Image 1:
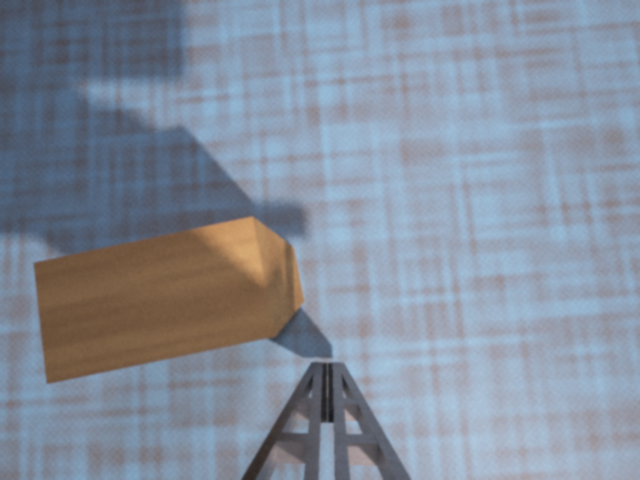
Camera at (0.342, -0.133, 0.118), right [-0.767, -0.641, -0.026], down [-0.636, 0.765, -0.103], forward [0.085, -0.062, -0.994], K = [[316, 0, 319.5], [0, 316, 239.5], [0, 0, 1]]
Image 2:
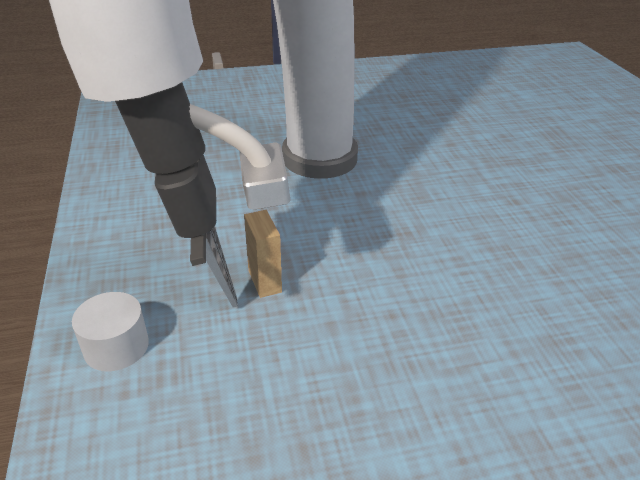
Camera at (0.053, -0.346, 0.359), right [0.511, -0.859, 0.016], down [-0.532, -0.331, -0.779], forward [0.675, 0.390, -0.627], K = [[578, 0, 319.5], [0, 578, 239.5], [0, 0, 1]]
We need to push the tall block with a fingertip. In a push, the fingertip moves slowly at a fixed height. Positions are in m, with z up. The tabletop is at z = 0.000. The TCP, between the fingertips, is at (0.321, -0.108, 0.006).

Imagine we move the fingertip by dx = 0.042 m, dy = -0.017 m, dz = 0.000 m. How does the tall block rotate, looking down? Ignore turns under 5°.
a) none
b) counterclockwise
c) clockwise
b

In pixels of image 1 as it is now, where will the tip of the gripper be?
(268, 250)
